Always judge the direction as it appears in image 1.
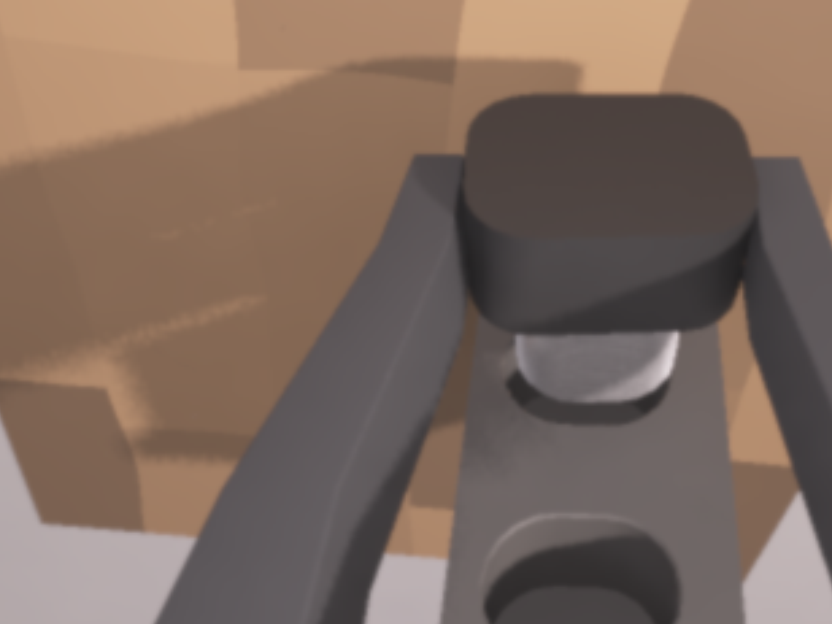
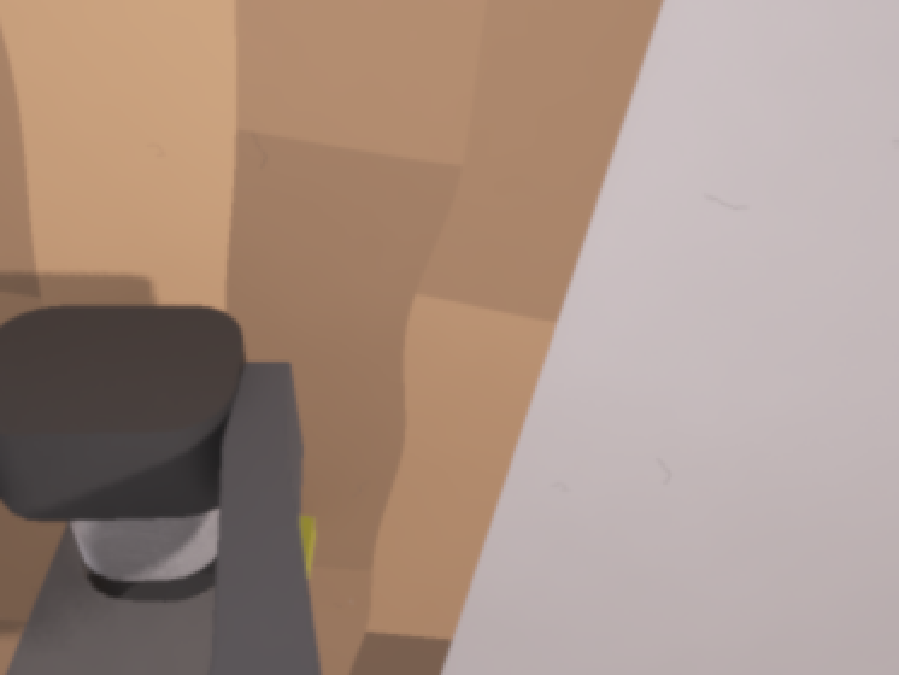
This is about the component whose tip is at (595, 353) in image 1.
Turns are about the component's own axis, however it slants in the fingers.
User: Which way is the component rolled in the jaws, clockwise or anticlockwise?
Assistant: Anticlockwise
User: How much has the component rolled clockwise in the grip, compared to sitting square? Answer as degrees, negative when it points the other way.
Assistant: -5
